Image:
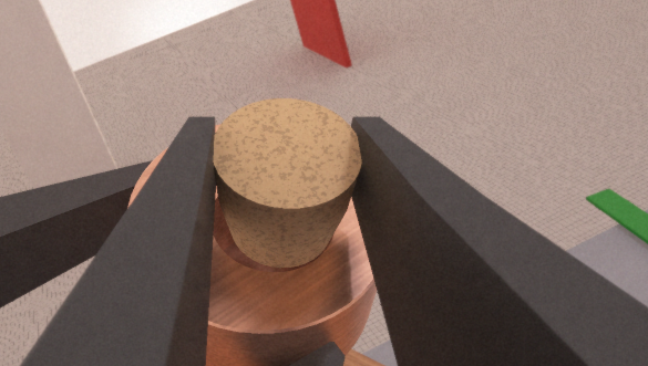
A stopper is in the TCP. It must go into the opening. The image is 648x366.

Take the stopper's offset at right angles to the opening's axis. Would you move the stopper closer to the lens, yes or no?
No
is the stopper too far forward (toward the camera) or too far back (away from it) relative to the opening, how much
too far forward, 1.7 mm
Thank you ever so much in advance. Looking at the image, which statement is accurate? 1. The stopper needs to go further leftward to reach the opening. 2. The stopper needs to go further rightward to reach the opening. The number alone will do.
1
